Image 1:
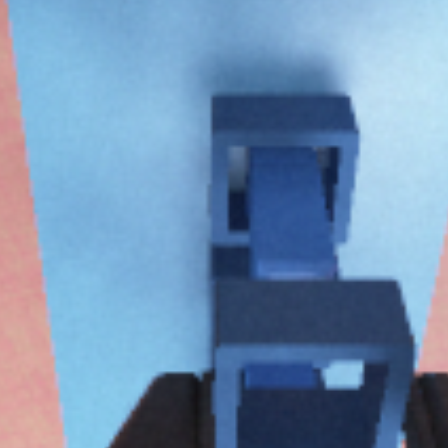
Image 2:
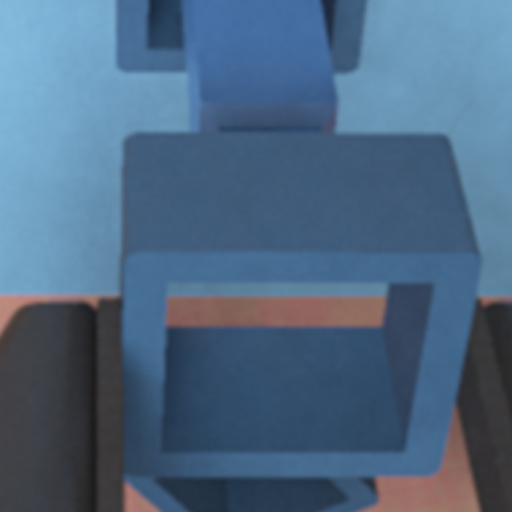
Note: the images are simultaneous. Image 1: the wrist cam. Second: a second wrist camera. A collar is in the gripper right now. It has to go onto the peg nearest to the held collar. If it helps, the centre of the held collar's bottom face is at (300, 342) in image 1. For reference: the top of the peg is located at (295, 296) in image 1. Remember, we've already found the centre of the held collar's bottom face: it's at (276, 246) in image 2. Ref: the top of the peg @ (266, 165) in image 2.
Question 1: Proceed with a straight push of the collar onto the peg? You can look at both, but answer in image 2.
Yes. It's lined up and straight, so push it straight on.
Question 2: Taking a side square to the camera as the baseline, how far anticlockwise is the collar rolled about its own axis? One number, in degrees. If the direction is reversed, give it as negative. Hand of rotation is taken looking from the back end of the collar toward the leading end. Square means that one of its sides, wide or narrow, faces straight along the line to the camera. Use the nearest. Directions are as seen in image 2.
-9
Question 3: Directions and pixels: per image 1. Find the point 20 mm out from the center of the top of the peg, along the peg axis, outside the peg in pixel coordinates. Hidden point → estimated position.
(306, 391)
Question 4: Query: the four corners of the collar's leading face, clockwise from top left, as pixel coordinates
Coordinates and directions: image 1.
(214, 276), (400, 277), (378, 400), (212, 400)
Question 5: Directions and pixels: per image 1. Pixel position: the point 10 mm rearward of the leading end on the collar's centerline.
(307, 392)
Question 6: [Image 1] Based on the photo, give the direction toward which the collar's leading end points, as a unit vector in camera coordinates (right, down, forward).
[0.00, -0.58, 0.82]
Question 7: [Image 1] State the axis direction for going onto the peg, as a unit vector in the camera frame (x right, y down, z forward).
[0.00, -0.58, 0.82]
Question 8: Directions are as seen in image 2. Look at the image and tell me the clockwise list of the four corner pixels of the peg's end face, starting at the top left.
(217, 126), (322, 126), (313, 202), (213, 201)
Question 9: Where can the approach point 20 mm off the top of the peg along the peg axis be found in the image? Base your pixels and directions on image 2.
(287, 334)
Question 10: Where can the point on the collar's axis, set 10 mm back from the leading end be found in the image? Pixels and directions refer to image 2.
(287, 336)
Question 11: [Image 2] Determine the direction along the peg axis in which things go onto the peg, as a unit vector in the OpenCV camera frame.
[0.00, -0.58, 0.82]
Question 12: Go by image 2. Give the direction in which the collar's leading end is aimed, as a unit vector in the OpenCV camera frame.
[0.00, -0.58, 0.82]
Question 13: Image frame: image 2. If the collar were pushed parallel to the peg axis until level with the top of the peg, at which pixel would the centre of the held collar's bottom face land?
(266, 165)
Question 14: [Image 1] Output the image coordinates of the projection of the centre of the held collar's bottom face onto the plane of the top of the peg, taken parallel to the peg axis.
(295, 296)
